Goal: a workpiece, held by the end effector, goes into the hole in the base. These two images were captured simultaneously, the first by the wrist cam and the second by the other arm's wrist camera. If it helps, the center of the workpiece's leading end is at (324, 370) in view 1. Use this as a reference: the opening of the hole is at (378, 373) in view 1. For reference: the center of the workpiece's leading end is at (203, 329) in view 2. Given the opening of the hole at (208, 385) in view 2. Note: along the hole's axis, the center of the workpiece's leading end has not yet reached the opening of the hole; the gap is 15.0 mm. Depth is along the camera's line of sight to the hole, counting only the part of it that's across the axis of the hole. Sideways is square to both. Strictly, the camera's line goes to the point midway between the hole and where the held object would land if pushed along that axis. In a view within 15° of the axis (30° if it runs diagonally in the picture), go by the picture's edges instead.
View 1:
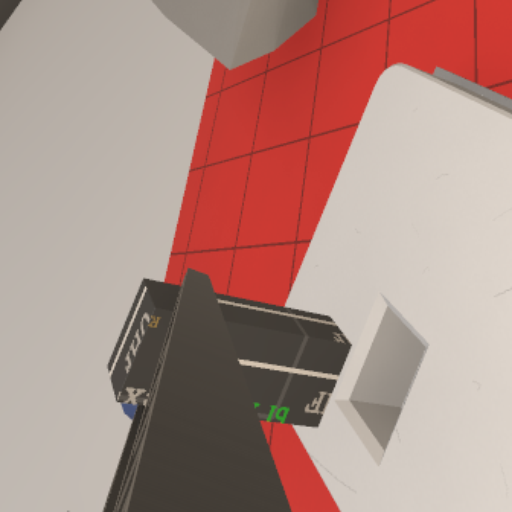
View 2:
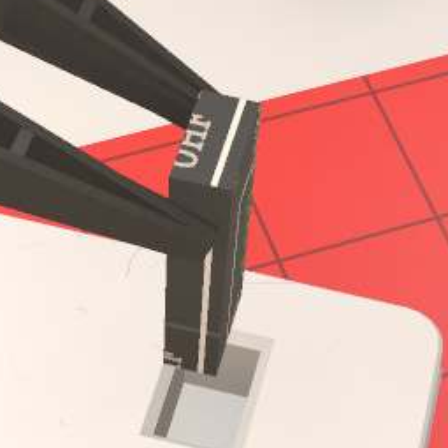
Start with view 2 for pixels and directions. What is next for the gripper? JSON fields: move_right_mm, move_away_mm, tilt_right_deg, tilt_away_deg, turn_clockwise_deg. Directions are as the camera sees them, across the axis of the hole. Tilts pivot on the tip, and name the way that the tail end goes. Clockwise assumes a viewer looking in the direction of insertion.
{"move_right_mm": 1.7, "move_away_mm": -0.4, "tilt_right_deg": 0, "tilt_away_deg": 0, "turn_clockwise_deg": 0}
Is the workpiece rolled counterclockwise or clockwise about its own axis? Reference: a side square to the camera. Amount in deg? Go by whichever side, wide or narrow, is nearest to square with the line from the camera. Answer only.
11° clockwise
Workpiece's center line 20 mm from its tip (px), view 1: (237, 355)
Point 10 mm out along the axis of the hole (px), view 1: (340, 367)
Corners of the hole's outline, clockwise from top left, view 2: (186, 327), (262, 344), (232, 447), (153, 428)
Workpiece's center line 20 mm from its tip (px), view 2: (208, 247)
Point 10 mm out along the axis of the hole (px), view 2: (211, 350)
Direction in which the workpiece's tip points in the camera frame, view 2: [-0.07, 0.53, 0.85]
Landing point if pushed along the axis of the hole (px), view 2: (199, 383)
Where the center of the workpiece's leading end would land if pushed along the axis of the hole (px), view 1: (383, 380)
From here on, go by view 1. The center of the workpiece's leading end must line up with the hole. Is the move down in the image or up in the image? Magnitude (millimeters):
0.9 mm up
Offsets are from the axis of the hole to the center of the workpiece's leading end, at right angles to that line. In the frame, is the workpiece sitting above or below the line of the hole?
Below
